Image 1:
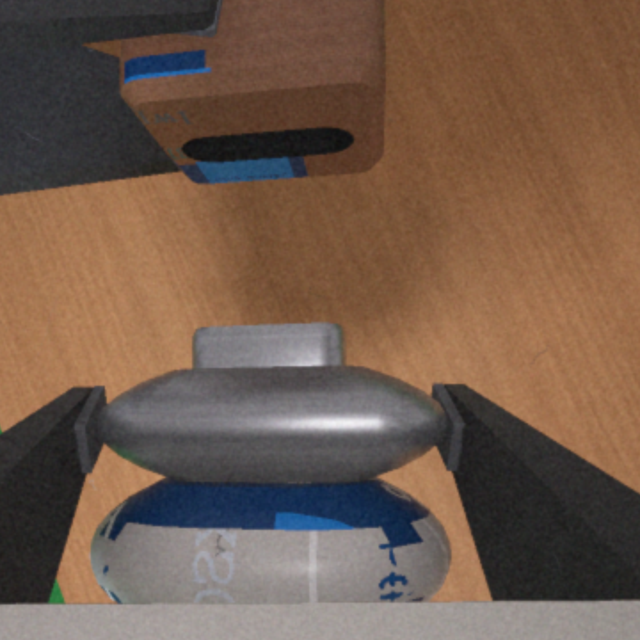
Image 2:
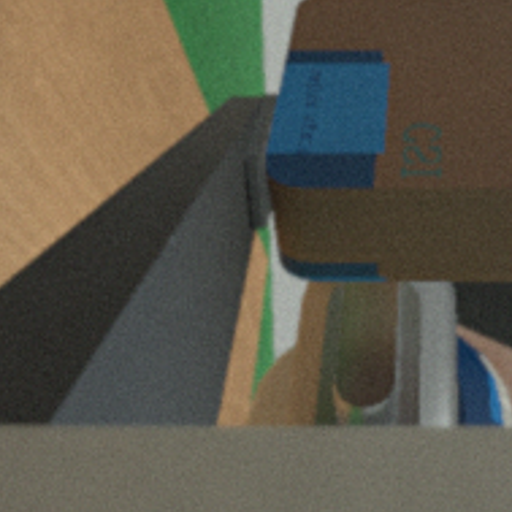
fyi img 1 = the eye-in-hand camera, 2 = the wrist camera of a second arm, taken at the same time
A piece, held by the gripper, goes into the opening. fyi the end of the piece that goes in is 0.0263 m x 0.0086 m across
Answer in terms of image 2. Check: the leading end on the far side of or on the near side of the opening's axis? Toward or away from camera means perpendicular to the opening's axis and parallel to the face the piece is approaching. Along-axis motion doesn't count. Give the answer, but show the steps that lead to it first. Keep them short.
Image 2: leading end at [368, 330], opening at [425, 180]
Image 1: leading end at [268, 328], opening at [266, 146]
Let g be the gap along the axis, d the offset away from image 2's camera, and s the offset to the right in image 2
s ≈ -8.3 mm
In image 2 it looks 21.2 mm out along the axis: 0.72 g - 0.69 d - 0.03 s = 21.2
In image 1 it looks 0.0 mm across the axis (right is positive): 0.99 d - 0.1 s = 0.0
Solving: g = 28.3 mm, d = -0.8 mm
Final answer: Near side

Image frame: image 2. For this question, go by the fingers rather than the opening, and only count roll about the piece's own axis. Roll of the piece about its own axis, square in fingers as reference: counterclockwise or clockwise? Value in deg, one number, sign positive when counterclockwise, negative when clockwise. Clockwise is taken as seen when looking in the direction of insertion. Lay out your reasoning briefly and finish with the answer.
Across its leading end, its midline runs from [339, 330] to [397, 330]
Square in the fingers, that would run from [339, 334] to [397, 326]
So it's rolled about 9° counterclockwise
Final answer: 9

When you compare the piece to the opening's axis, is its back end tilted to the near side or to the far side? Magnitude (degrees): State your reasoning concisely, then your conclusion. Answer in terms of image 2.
Leading end at [368, 330]
20 mm back along its center line: [374, 411]
If it were straight, that would be at [374, 411]
The difference has a component of 0.2 px to the far side
At about 5.69 px/mm, that's 0.2 / 5.69 = 0.0 mm
Its back end leans asin(0.0 / 20) = 0° that way
Final answer: 0 degrees
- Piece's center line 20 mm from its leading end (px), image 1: [269, 446]
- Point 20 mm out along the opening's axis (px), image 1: [267, 269]
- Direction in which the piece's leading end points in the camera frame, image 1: [-0.01, -1.00, 0.07]
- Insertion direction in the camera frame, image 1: [-0.01, -1.00, 0.07]
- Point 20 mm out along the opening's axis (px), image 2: [426, 284]
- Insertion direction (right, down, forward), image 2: [0.00, -0.79, -0.61]
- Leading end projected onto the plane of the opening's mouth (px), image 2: [359, 187]
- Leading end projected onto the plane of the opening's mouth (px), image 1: [266, 166]

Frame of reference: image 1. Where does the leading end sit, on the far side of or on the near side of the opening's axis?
Far side

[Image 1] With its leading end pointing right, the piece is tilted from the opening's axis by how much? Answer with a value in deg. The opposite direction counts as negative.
0
